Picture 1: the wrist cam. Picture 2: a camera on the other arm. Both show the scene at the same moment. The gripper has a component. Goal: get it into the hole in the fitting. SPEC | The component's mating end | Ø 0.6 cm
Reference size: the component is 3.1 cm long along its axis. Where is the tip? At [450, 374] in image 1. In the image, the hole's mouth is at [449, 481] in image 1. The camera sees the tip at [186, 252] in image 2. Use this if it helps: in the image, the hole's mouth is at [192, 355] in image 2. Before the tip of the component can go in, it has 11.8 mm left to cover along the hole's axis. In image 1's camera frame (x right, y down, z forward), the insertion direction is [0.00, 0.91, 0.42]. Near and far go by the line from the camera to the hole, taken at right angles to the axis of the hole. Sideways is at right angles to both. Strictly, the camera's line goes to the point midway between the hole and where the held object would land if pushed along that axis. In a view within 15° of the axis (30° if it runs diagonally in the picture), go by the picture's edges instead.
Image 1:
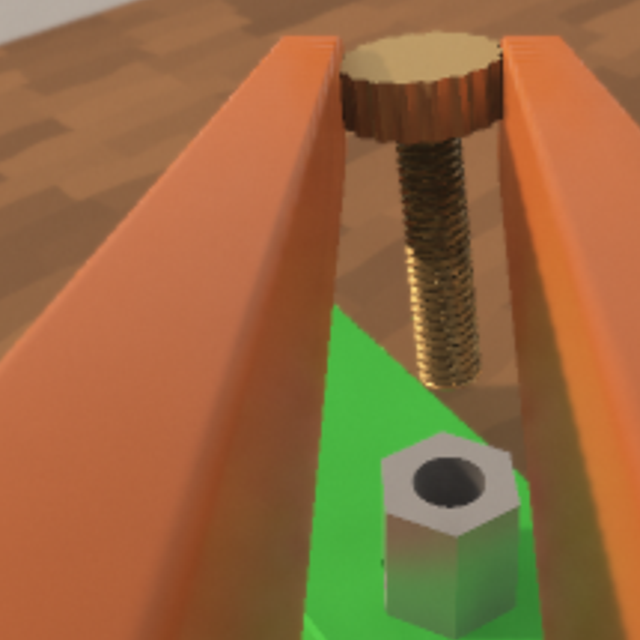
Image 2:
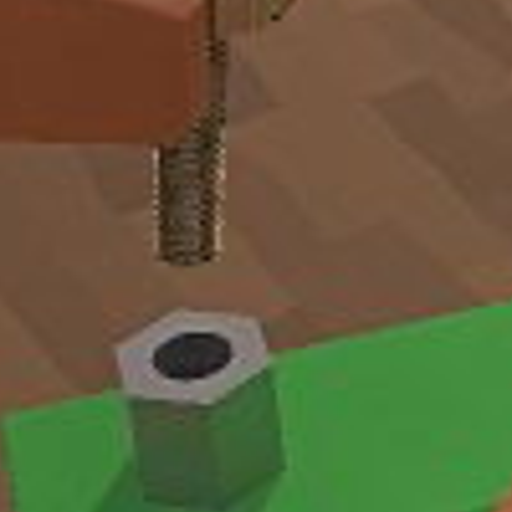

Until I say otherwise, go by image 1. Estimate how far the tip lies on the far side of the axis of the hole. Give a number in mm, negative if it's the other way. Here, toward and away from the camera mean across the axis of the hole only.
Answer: 0.9
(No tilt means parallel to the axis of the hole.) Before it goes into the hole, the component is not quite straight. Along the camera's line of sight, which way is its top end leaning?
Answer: Away from the camera
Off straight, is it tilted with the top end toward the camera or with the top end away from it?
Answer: Top away
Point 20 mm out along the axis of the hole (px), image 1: [450, 305]
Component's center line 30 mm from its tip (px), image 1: [420, 64]
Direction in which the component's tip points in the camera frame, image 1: [0.09, 0.94, 0.32]
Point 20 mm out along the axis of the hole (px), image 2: [166, 175]
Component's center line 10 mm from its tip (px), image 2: [189, 156]
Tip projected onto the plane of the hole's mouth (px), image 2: [201, 357]
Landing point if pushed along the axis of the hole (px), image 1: [449, 475]
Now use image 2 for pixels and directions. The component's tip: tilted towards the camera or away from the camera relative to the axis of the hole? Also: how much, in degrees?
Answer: Towards, 1.5°
